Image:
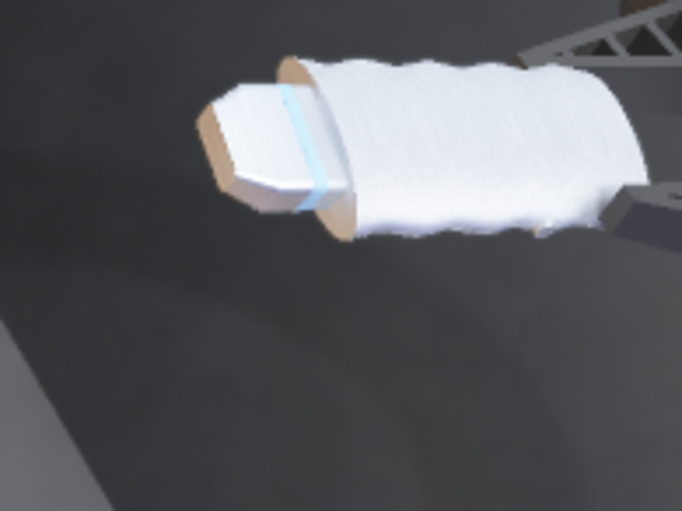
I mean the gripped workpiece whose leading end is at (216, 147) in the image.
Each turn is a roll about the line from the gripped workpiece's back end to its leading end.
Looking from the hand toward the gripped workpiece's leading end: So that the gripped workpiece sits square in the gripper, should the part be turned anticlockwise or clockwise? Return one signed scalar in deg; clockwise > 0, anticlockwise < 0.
16

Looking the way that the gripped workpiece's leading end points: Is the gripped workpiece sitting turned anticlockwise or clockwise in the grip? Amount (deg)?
16° anticlockwise

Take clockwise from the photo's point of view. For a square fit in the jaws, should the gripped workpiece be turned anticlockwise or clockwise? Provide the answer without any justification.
anticlockwise
